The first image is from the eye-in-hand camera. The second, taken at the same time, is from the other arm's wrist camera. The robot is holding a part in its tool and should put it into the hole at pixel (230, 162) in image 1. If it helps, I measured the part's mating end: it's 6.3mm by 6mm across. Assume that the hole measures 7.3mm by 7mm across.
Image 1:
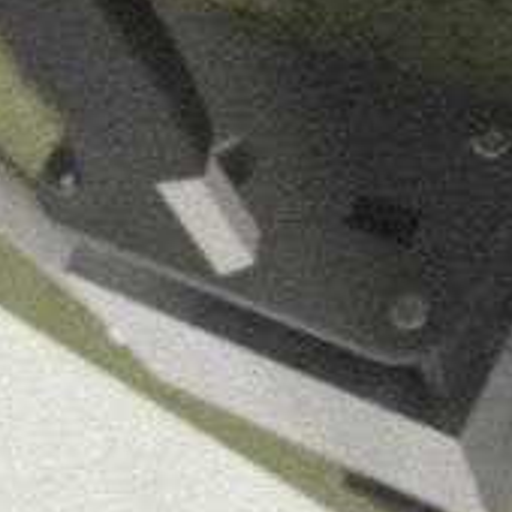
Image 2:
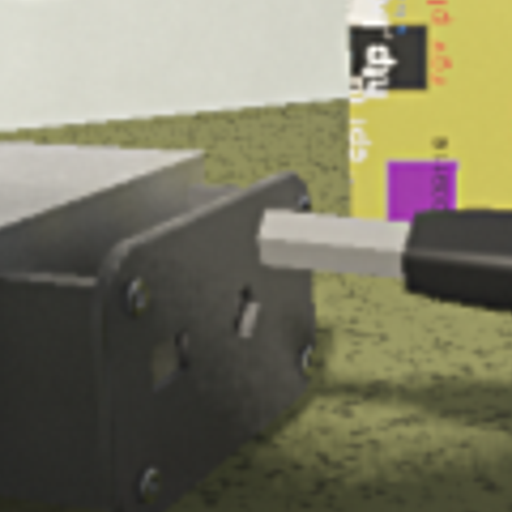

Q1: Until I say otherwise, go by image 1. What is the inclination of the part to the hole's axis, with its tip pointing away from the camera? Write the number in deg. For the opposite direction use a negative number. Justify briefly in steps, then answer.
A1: If it were straight, the part would be seen about 33° from end-on
It's seen about 40° from end-on
Its back end leans 40 - 33 = 7° further from the camera, so its tip points nearer to the camera
Answer: -7
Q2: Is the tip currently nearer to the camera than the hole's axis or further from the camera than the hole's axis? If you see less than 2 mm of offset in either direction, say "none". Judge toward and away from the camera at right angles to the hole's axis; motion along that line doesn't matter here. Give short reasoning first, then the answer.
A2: Image 1: tip at (234, 250), hole at (230, 162)
Image 2: tip at (266, 237), hole at (245, 311)
Let g be the gap along the axis, d the offset away from image 1's camera, and s the offset to the right in image 1
s ≈ -4.6 mm
In image 1 it looks -8.1 mm out along the axis: 0.59 g + 0.81 d + 0.02 s = -8.1
In image 2 it looks 1.6 mm out along the axis: 0.91 g + 0.39 d - 0.11 s = 1.6
Solving: g = 7.9 mm, d = -15.6 mm
Answer: Nearer
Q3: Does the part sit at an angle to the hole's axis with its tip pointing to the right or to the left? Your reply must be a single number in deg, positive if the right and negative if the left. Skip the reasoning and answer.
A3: 1
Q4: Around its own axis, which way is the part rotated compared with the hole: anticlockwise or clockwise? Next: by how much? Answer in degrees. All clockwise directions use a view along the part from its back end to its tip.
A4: 23 degrees anticlockwise
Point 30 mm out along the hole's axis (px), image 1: (138, 8)
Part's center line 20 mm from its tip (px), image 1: (157, 136)
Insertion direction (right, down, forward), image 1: [0.47, 0.47, 0.74]
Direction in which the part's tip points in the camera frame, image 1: [0.52, 0.55, 0.66]
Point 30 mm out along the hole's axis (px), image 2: (474, 332)
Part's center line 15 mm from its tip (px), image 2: (393, 249)
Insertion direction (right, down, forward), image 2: [-0.94, -0.09, 0.31]
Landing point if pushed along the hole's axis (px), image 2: (204, 232)
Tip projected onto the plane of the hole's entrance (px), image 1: (254, 282)
